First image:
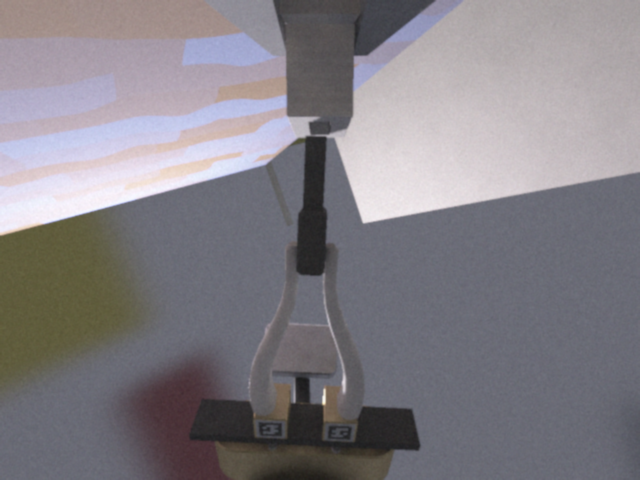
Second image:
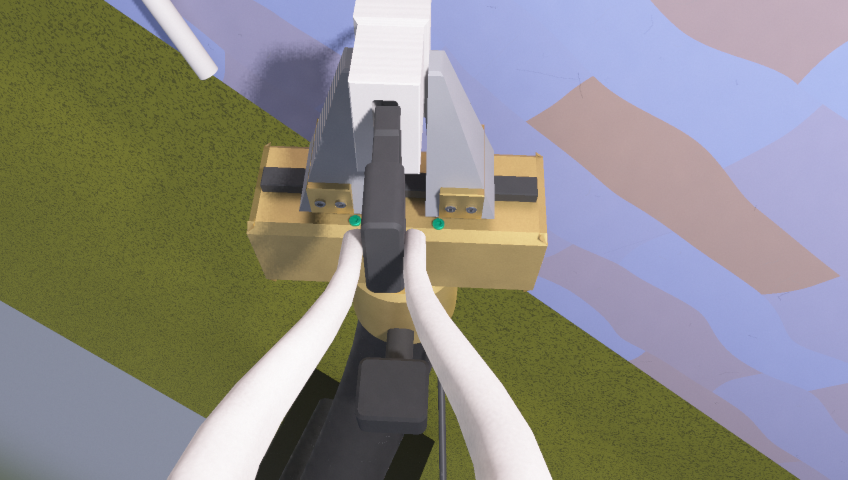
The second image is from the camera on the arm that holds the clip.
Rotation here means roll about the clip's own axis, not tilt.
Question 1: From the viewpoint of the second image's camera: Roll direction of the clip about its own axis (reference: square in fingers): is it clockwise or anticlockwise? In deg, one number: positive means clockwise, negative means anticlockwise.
0

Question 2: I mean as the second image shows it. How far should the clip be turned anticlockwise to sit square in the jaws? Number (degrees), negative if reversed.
0
